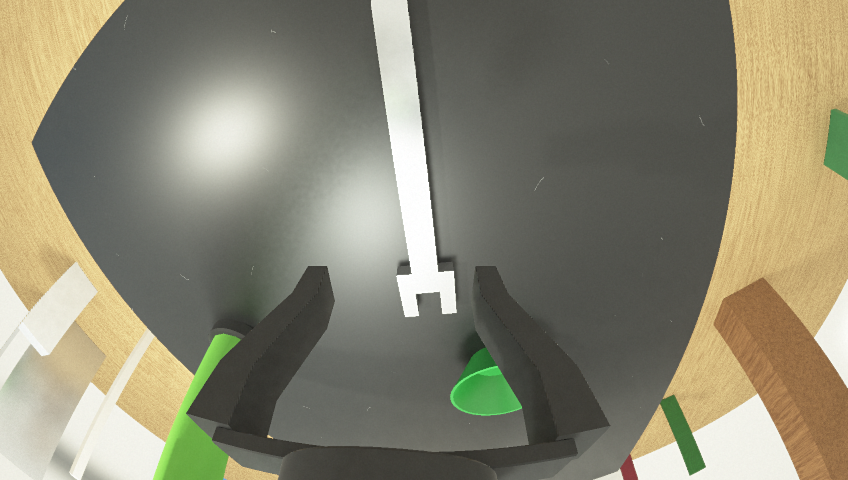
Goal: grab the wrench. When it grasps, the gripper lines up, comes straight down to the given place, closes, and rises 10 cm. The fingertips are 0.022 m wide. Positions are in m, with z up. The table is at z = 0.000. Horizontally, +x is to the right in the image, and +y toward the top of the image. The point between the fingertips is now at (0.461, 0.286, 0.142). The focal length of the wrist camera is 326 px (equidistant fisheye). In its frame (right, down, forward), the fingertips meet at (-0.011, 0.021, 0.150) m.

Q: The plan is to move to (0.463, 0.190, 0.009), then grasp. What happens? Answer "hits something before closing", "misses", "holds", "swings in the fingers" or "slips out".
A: hits something before closing

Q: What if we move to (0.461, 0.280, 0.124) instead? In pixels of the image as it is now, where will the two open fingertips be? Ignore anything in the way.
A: (341, 271) and (467, 271)

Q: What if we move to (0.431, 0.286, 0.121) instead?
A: (289, 257) and (410, 257)
